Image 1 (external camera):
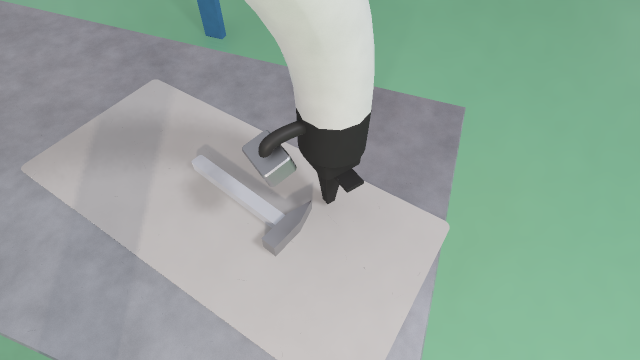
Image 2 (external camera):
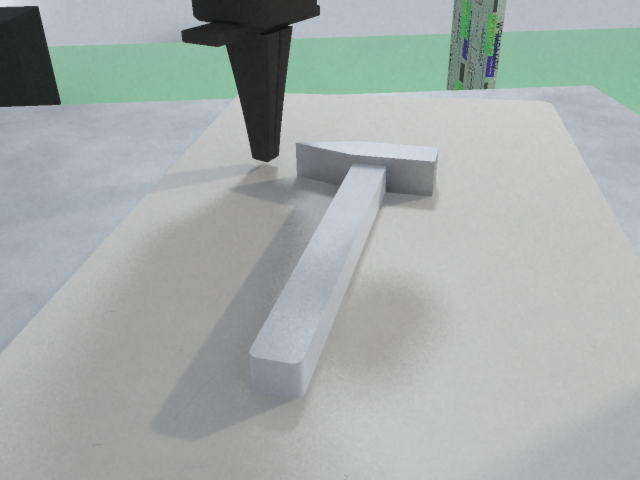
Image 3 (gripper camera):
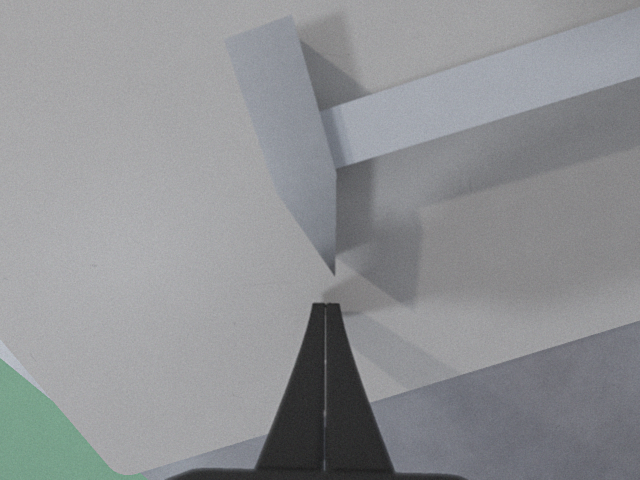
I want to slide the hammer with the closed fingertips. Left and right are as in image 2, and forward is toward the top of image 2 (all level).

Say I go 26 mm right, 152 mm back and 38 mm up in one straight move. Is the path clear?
Yes
